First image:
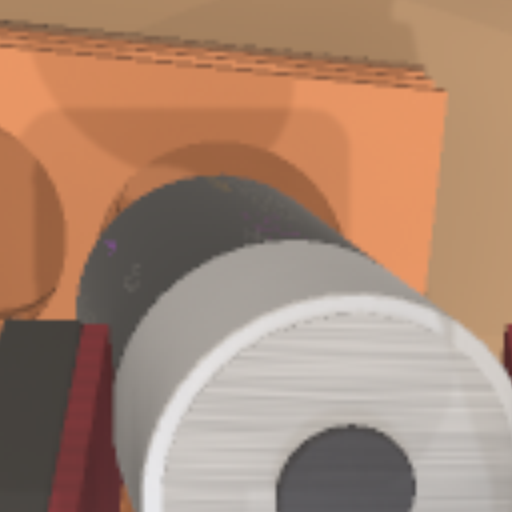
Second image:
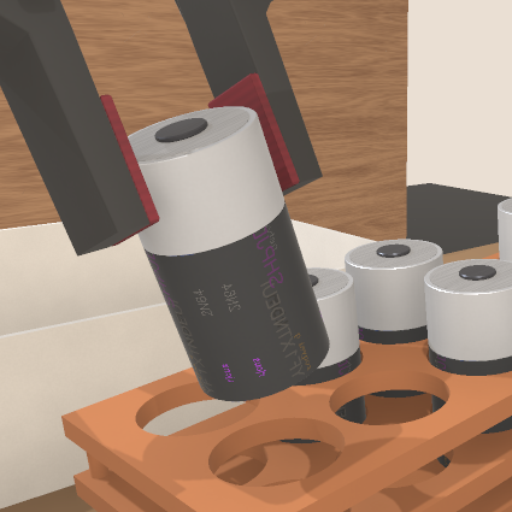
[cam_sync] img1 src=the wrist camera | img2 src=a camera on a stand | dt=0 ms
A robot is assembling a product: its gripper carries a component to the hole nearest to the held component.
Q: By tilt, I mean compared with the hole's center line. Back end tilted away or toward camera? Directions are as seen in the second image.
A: toward
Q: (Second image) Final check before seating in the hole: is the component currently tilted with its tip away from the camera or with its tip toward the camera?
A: It is tilted with its tip 7° away from the camera.
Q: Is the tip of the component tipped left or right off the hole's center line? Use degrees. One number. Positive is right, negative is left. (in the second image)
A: 11
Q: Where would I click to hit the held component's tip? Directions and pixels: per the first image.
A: (212, 309)
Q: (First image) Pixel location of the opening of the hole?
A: (220, 265)
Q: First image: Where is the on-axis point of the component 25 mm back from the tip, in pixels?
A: (254, 367)
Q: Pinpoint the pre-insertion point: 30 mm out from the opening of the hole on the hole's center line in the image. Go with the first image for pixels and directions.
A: (207, 318)
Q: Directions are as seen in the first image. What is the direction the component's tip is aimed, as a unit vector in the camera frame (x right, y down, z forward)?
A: [-0.23, -0.08, 0.97]
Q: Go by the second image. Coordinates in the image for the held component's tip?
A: (265, 361)
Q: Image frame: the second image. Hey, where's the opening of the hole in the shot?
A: (277, 449)
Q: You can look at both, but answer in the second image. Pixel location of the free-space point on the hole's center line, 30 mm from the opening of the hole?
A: (264, 342)
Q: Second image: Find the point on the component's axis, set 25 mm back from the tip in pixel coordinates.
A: (234, 274)
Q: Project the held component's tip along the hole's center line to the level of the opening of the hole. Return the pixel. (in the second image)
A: (276, 450)
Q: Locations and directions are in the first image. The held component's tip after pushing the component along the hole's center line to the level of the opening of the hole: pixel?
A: (221, 266)
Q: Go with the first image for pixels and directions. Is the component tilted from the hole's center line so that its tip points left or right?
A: left
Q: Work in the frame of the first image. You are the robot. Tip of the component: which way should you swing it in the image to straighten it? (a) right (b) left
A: a
